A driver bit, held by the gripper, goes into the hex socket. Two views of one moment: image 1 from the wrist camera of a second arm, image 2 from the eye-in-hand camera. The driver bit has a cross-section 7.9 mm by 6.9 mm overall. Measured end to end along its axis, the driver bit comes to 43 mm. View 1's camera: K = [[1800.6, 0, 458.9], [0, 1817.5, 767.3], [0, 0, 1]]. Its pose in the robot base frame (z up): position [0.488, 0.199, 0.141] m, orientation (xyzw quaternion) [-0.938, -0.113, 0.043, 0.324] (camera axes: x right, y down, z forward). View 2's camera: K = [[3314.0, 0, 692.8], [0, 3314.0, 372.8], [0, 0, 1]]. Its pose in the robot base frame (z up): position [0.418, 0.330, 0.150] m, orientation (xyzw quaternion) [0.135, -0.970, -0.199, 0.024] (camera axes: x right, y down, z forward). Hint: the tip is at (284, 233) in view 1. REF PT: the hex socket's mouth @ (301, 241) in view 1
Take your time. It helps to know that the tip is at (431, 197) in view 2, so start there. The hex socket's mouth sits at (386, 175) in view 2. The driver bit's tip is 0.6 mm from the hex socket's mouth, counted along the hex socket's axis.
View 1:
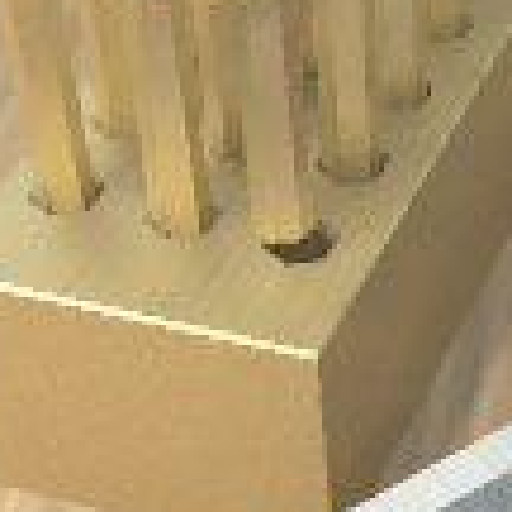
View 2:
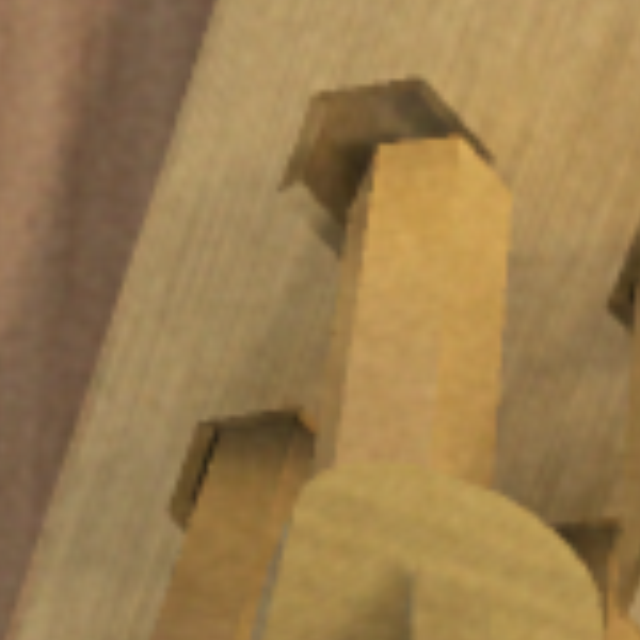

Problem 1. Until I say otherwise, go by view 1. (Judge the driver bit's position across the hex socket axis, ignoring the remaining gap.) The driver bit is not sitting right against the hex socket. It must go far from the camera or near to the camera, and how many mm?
Near to the camera, by 1.1 mm.
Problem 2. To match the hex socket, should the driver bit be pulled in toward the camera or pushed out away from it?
Pulled in
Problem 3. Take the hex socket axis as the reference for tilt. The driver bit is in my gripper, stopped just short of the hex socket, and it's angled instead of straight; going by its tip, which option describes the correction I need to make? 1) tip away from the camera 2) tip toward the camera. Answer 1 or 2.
1
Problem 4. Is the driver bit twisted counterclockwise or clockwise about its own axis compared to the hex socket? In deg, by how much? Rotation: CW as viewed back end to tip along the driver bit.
Clockwise, 2.7°
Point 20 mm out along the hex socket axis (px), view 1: (289, 101)
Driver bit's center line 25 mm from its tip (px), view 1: (264, 38)
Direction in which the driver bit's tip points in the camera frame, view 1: [0.03, 0.75, 0.67]
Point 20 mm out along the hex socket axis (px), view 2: (343, 331)
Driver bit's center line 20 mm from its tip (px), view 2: (406, 427)
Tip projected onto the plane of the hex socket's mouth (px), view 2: (432, 192)
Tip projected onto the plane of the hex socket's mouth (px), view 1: (284, 237)
